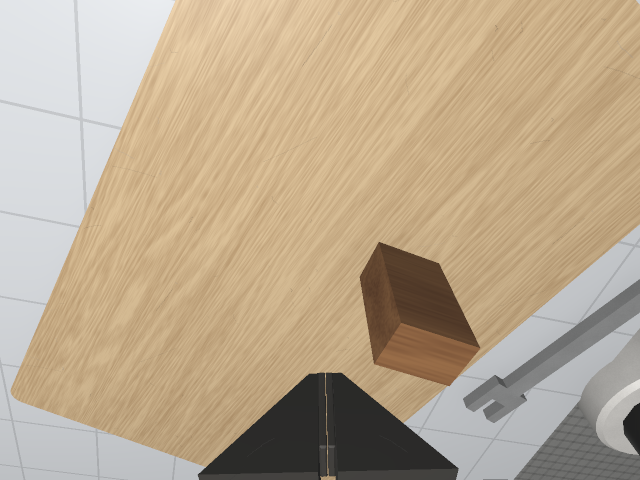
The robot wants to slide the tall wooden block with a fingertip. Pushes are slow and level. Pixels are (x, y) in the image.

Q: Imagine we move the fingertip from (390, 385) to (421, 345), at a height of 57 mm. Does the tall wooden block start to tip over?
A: Yes.
